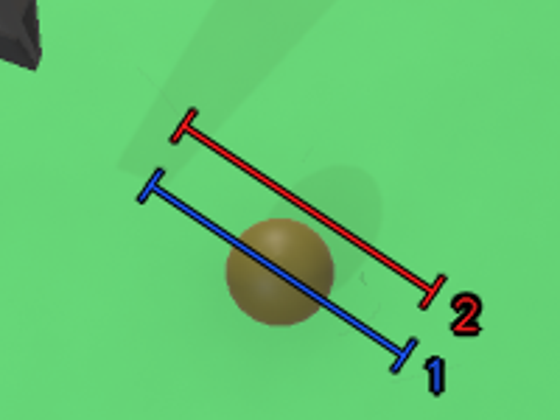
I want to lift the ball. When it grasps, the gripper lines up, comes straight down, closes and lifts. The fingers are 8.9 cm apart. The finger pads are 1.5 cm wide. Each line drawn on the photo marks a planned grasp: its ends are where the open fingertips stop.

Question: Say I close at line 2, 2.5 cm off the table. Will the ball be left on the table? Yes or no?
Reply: Yes
